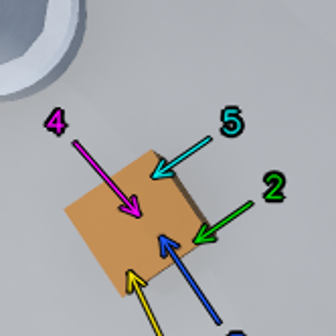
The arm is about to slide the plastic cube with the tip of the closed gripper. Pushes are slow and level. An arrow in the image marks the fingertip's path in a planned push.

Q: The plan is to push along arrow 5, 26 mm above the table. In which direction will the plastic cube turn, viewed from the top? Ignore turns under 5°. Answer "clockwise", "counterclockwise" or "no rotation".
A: counterclockwise
